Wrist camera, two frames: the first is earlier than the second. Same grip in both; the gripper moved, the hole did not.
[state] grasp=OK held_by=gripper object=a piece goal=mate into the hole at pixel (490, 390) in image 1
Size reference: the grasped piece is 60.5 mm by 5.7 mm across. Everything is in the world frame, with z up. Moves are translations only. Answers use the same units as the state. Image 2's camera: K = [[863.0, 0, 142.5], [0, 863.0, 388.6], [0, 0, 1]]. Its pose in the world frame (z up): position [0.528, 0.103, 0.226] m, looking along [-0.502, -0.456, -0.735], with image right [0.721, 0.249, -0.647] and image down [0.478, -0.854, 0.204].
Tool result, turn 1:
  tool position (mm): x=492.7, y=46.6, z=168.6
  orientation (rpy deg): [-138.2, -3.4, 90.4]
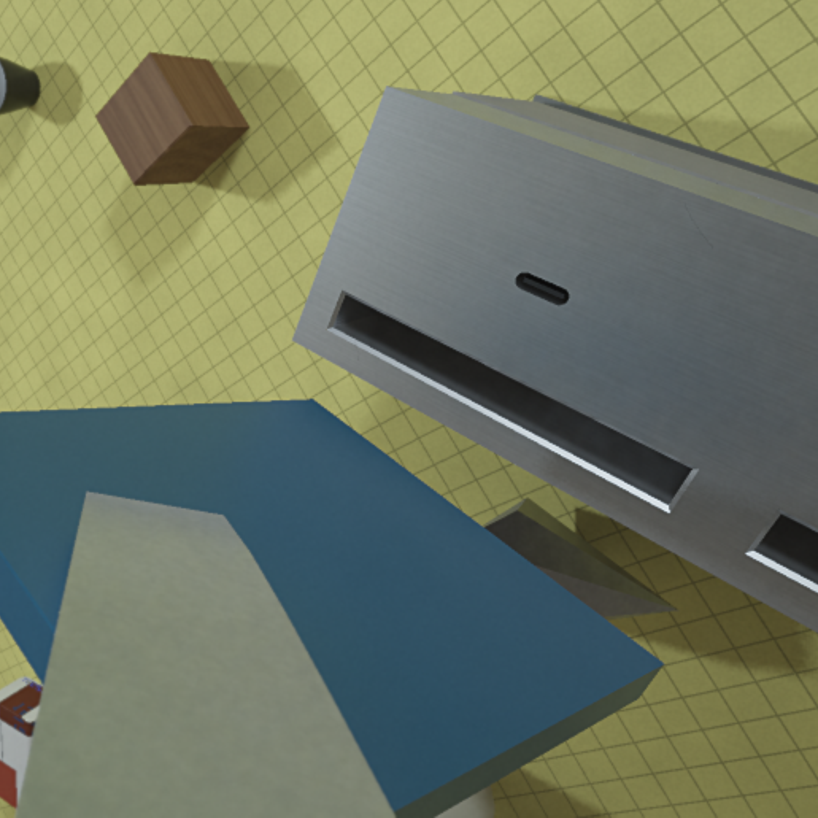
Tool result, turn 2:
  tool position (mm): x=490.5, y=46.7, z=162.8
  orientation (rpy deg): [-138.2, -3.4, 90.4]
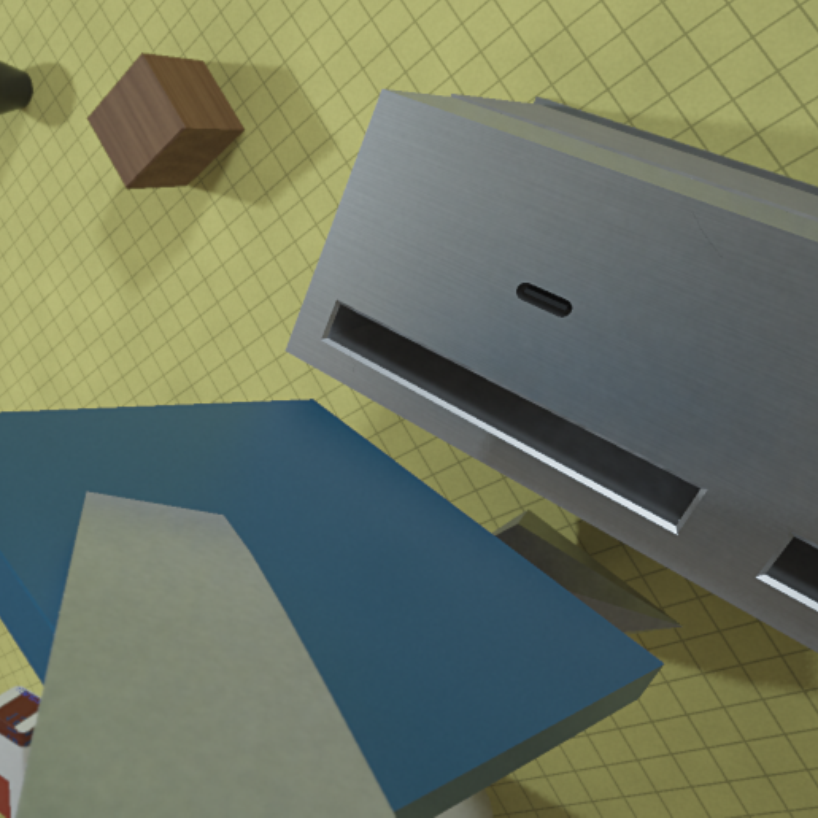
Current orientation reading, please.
[-138.2, -3.4, 90.4]
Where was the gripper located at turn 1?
x=492.7, y=46.6, z=168.6
